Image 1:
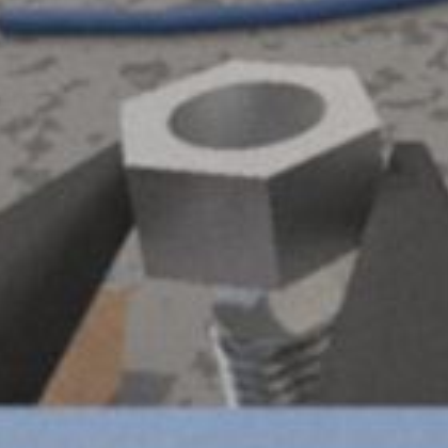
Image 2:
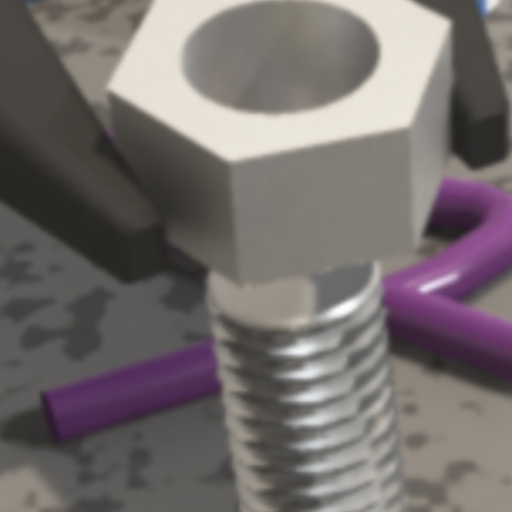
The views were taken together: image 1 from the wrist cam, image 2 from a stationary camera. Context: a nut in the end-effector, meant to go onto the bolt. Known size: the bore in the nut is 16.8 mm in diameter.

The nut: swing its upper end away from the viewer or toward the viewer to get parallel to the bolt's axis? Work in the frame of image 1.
Toward
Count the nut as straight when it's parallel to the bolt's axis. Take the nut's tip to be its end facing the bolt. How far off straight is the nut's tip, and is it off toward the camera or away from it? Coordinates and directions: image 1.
8°, toward the camera
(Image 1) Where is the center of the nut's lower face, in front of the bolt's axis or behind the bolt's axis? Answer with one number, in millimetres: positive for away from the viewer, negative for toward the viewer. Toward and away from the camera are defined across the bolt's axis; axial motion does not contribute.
1.2
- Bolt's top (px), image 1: (276, 295)
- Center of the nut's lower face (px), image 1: (262, 222)
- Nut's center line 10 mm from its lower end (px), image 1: (252, 143)
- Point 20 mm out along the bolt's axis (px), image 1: (249, 156)
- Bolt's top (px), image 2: (292, 273)
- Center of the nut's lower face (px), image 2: (289, 181)
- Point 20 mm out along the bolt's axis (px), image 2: (266, 76)
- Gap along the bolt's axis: 10.0 mm
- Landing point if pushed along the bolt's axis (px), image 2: (301, 277)
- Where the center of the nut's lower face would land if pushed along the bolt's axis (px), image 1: (275, 288)
